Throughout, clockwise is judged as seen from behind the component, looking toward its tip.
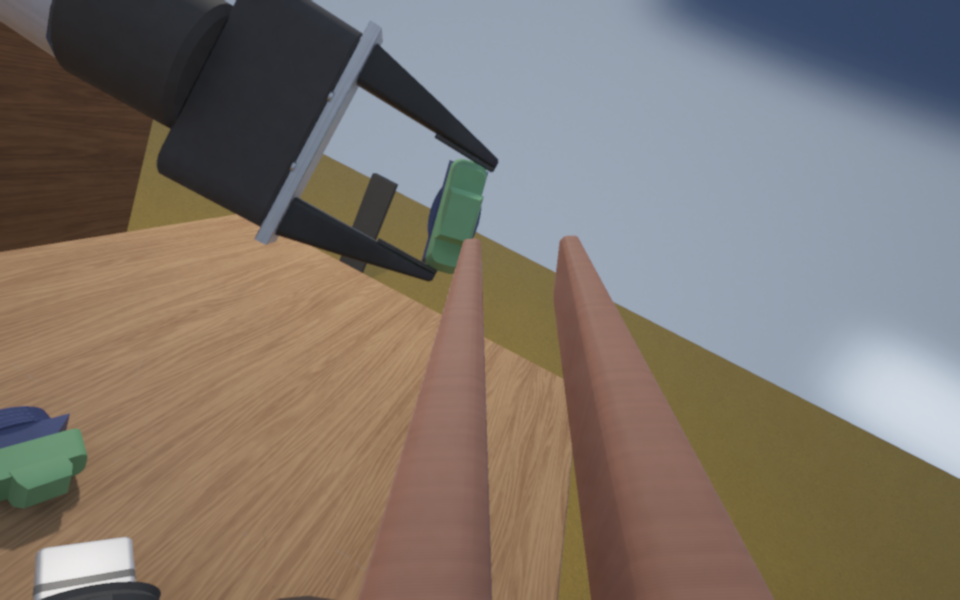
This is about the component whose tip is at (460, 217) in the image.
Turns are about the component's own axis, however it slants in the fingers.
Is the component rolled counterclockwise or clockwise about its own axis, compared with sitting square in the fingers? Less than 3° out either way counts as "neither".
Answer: clockwise
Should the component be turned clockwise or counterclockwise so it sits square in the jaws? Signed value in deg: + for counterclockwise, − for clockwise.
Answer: 14
